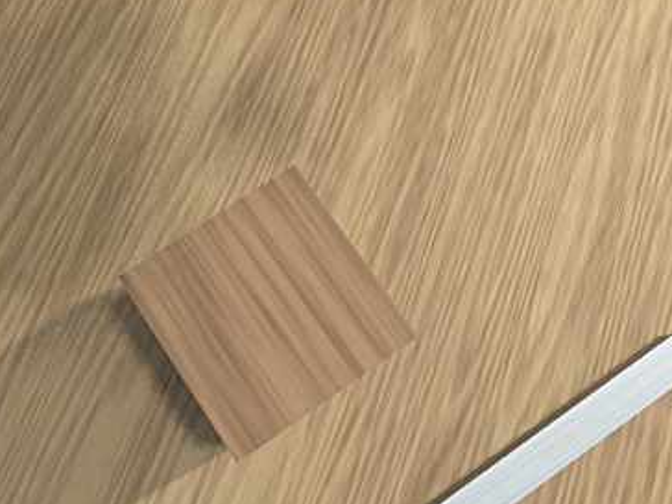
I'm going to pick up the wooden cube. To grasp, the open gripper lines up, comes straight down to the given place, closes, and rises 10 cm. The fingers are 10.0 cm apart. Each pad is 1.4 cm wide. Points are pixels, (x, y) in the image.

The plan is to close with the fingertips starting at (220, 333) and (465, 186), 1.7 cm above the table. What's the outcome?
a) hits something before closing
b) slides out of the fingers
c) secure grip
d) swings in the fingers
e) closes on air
a
